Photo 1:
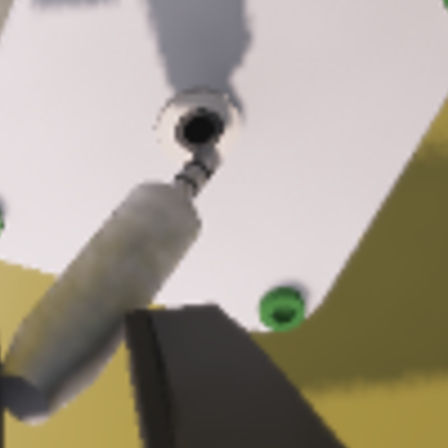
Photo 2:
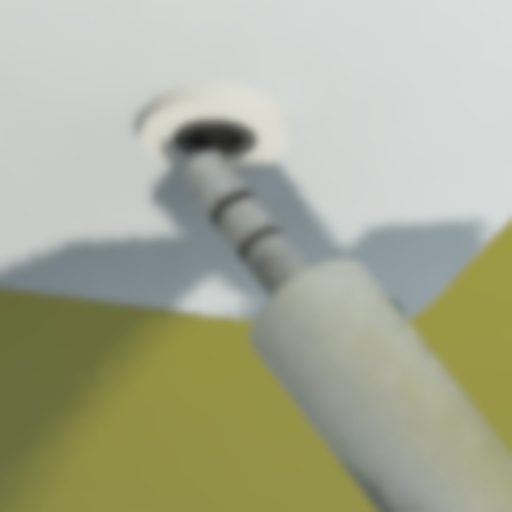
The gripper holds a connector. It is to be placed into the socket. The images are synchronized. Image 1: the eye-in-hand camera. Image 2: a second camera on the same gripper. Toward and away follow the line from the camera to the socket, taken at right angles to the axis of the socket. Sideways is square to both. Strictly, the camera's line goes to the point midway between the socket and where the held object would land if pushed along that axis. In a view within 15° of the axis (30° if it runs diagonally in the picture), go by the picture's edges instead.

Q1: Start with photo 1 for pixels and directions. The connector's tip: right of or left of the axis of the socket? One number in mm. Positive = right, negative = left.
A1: 0.3

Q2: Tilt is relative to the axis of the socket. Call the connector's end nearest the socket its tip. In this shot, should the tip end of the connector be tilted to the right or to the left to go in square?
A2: It should be tilted to the left.

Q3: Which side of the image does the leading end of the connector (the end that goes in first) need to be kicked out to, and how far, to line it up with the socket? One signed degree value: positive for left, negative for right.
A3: 32°

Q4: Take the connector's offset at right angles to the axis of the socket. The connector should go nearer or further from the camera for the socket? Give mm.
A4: Nearer, 2.0 mm.

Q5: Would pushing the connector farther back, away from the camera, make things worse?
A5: Yes
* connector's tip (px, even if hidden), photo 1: [210, 155]
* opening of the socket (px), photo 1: [199, 130]
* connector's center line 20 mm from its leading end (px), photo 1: [140, 245]
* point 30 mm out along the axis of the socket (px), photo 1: [246, 267]
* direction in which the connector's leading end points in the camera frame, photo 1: [0.49, -0.54, 0.69]
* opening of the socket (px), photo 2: [215, 139]
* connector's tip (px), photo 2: [199, 165]
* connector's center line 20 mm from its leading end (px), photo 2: [357, 370]
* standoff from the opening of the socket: 3.1 mm
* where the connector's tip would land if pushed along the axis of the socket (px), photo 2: [198, 126]
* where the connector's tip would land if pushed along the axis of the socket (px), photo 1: [206, 143]

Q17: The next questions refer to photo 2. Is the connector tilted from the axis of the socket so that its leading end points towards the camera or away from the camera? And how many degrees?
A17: 9° away

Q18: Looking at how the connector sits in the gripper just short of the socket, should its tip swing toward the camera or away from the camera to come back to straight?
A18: Its tip should swing 9° toward the camera.

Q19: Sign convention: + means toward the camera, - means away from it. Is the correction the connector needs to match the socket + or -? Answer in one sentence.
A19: The correction is -.

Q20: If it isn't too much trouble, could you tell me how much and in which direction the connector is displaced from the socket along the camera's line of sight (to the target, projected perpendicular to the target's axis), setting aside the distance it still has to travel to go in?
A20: 1.7 mm toward the camera
